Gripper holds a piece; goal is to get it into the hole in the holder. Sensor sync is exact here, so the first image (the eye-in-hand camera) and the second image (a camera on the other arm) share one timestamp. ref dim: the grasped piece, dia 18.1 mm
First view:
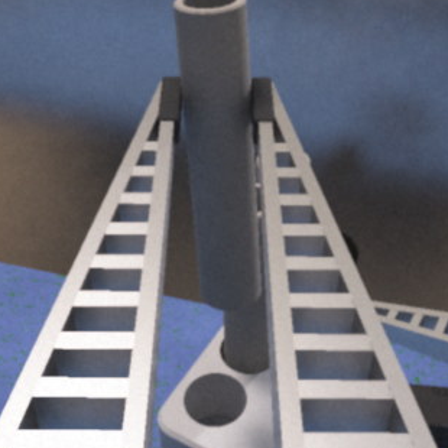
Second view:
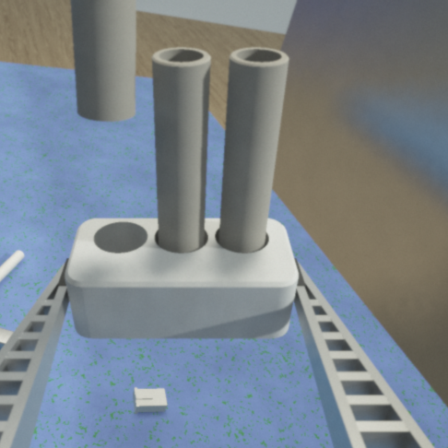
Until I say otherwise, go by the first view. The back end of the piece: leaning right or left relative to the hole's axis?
left
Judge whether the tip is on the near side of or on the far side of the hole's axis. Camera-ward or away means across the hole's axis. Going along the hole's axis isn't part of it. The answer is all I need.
near side
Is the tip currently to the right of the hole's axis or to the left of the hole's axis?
right
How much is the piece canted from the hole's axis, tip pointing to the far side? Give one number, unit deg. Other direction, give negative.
-5
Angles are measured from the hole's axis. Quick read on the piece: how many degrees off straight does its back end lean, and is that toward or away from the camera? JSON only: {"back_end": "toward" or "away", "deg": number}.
{"back_end": "away", "deg": 5}
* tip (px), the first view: (230, 290)
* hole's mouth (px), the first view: (215, 399)
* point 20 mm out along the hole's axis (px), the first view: (213, 357)
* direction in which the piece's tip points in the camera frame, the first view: [0.06, 0.91, 0.42]
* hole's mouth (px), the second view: (120, 236)
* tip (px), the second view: (106, 112)
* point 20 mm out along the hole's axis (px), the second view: (116, 192)
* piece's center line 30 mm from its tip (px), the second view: (103, 5)
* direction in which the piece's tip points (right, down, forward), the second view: [-0.06, 0.83, 0.56]
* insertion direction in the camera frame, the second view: [0.00, 0.78, 0.63]
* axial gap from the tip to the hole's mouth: 52.8 mm
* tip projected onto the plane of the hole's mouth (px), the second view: (119, 247)
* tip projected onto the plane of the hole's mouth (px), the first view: (233, 406)
